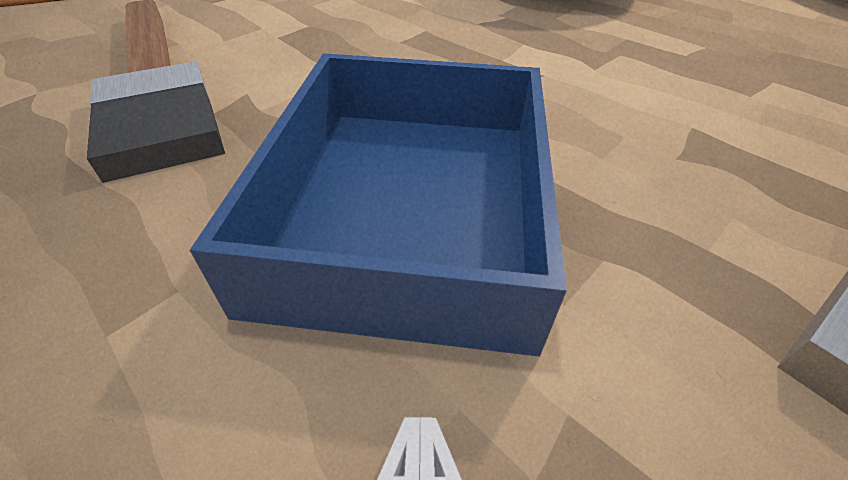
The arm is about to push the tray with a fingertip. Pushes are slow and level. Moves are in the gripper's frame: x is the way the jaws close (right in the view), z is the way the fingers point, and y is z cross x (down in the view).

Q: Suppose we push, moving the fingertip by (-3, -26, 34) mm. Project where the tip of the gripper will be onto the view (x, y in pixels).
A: (412, 289)

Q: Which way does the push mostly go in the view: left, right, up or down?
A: up

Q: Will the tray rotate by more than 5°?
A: No.
